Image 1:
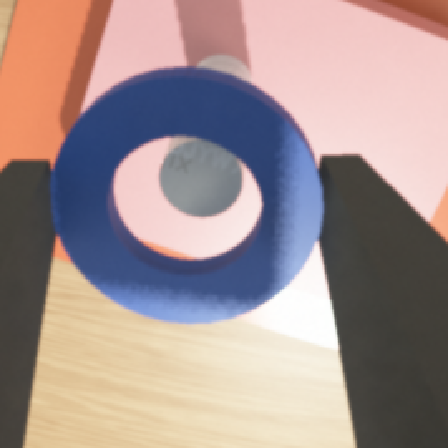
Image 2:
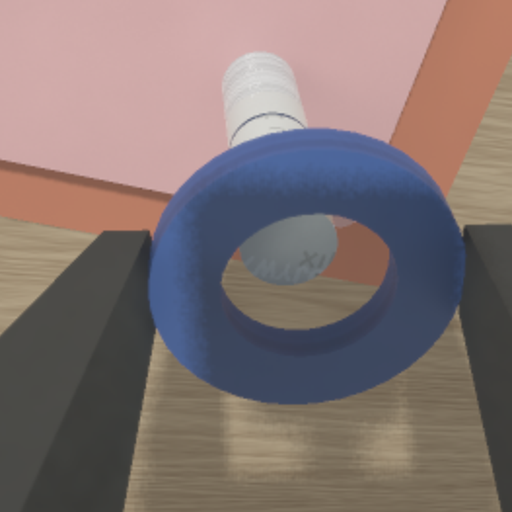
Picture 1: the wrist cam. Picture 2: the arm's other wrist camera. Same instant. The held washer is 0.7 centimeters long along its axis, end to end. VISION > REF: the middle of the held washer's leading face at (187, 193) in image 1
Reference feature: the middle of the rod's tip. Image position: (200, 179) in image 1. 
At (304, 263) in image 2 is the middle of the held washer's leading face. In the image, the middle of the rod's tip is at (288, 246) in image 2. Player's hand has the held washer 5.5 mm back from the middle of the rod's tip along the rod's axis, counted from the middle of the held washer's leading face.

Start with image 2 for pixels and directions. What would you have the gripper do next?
It's lined up and straight, so push it straight on.

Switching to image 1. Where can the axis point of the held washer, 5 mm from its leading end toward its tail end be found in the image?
(184, 205)

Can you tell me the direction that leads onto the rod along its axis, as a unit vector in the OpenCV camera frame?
[0.13, -0.36, 0.92]

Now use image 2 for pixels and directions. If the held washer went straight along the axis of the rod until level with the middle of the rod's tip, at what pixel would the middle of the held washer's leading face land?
(300, 243)

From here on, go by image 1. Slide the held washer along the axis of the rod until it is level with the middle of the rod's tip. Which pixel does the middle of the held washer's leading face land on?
(190, 181)

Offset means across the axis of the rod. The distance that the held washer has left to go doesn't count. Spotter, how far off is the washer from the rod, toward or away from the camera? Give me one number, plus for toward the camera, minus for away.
-0.8 mm

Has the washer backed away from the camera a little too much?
Yes
